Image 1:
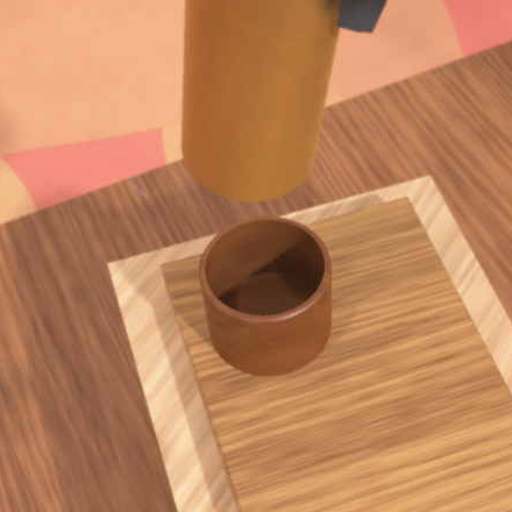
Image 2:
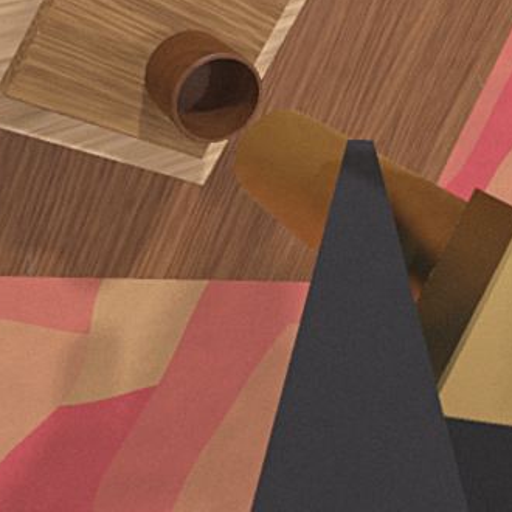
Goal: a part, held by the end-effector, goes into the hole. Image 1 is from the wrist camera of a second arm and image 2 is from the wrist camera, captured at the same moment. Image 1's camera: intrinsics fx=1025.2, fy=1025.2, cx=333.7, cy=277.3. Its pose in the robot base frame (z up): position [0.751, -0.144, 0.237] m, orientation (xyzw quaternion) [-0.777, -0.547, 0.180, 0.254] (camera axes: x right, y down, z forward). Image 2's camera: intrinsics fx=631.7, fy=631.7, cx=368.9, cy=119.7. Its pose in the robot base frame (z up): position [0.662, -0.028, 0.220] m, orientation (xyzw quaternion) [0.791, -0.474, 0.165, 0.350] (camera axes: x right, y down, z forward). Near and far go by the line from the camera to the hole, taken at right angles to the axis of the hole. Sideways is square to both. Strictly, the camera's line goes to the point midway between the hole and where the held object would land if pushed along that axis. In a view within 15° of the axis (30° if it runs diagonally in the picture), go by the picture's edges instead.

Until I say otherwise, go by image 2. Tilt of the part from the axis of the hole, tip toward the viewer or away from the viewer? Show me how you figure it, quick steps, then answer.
Tip at (281, 156)
50 mm back along its center line: (420, 253)
If it were straight, that would be at (427, 286)
The difference has a component of 23.1 px toward the viewer
At about 3.32 px/mm, that's 23.1 / 3.32 = 7.0 mm
Its back end leans asin(7.0 / 50) = 8° that way, so its tip points away from the viewer
Final answer: Away
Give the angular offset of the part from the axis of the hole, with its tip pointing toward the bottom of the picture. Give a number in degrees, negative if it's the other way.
+4
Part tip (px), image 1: (248, 147)
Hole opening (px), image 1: (264, 266)
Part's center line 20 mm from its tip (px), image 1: (258, 61)
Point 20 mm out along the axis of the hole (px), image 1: (258, 197)
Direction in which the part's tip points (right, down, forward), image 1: [-0.14, 0.54, 0.83]
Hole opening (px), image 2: (219, 99)
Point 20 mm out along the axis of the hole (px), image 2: (255, 131)
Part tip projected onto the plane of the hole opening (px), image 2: (220, 103)
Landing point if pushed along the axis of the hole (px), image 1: (260, 264)
